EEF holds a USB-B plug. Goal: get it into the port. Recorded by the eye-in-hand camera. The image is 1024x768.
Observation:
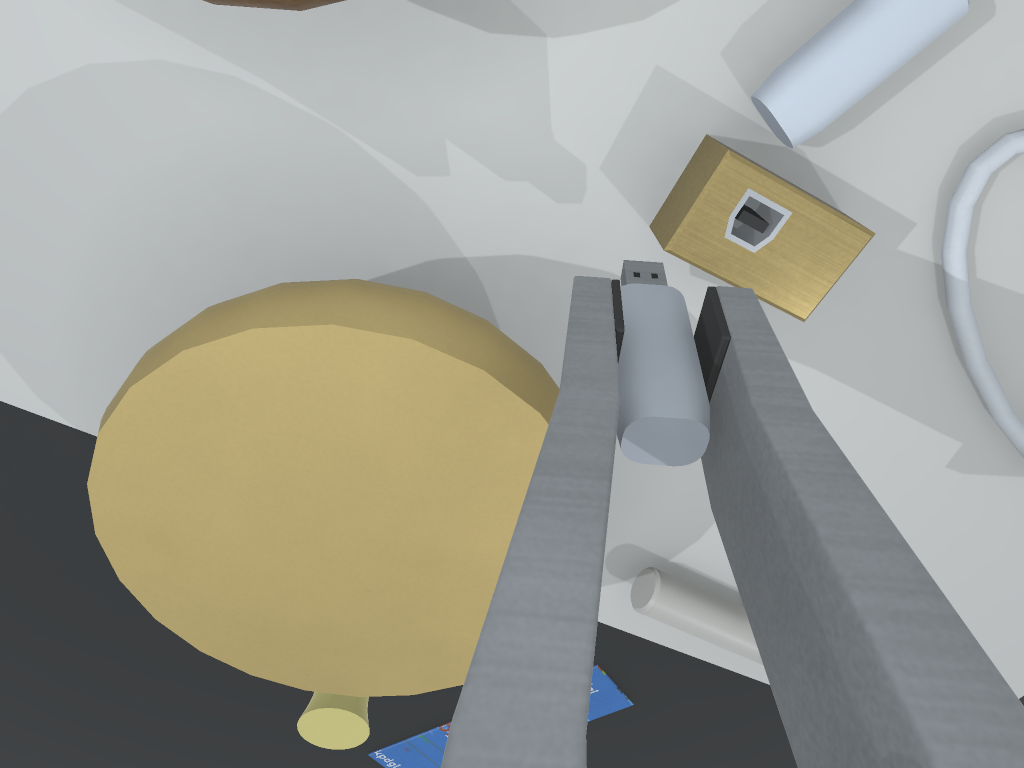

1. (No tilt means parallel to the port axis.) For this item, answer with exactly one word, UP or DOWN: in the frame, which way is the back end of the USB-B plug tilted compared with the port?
DOWN

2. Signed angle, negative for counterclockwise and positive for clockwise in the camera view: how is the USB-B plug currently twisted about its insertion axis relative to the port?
-24°

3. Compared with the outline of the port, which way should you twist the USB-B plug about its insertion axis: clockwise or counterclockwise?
Twist it clockwise.

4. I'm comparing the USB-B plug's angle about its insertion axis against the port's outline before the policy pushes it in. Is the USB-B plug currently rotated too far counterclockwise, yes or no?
Yes.

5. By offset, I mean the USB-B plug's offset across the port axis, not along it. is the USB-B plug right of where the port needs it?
no

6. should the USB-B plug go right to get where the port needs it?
yes

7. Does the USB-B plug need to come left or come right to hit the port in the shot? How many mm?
Right, 22 mm

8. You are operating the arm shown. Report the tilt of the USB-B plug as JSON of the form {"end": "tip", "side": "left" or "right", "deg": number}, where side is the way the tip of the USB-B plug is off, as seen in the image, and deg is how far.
{"end": "tip", "side": "right", "deg": 4}

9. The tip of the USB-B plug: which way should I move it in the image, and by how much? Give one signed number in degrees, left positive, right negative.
4°

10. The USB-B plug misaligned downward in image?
Yes
